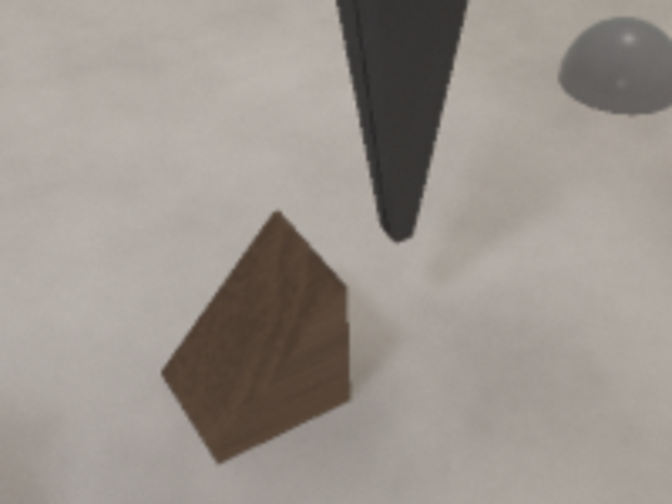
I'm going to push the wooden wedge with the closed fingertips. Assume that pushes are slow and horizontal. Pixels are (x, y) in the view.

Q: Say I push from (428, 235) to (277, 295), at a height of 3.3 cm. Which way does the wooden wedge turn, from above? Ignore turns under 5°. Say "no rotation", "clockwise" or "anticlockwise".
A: no rotation
